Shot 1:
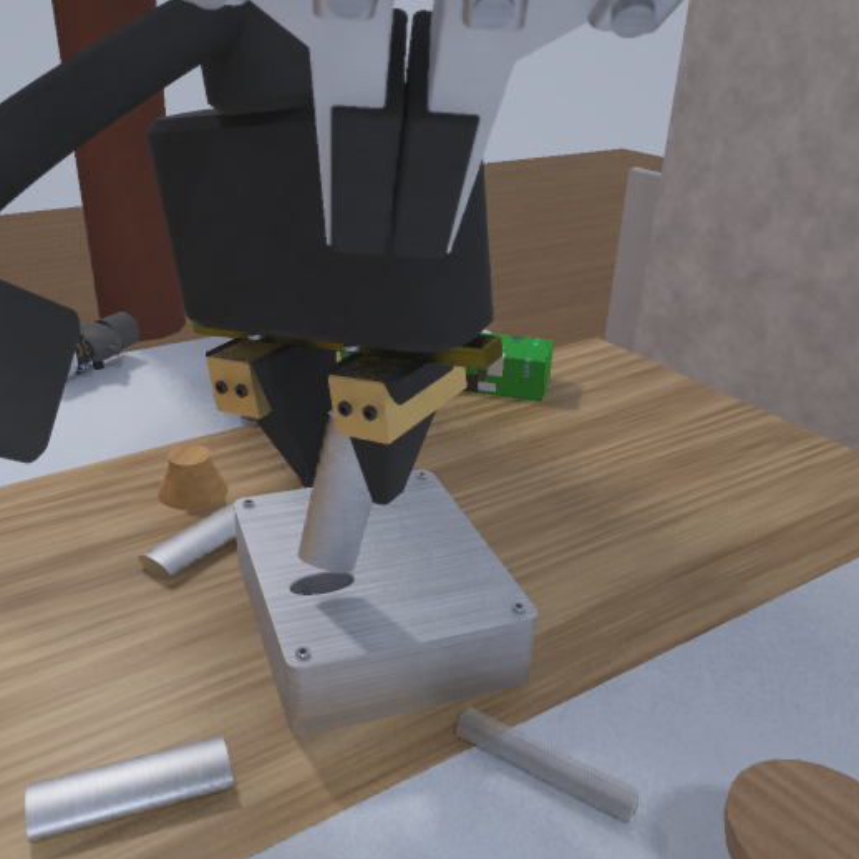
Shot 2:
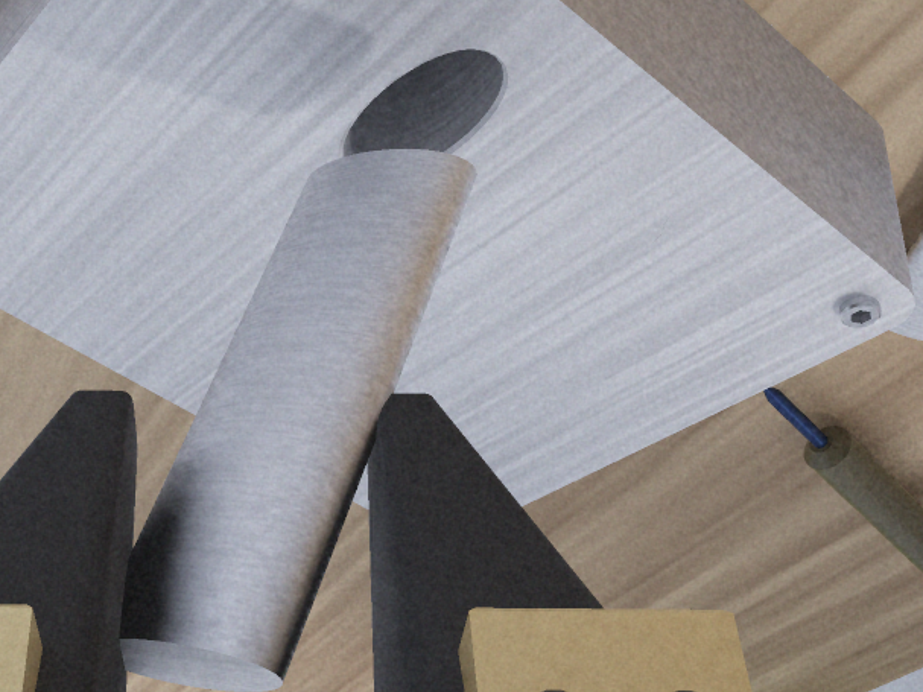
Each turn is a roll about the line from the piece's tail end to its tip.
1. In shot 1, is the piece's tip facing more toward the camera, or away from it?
away

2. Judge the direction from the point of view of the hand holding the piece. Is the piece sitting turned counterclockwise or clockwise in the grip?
counterclockwise

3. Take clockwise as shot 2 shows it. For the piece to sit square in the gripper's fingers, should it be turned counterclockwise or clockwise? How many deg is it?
clockwise, 29°

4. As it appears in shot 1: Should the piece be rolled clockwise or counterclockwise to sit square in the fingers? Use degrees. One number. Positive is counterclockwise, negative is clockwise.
-29

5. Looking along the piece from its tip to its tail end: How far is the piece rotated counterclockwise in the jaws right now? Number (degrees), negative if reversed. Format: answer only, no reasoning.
-29
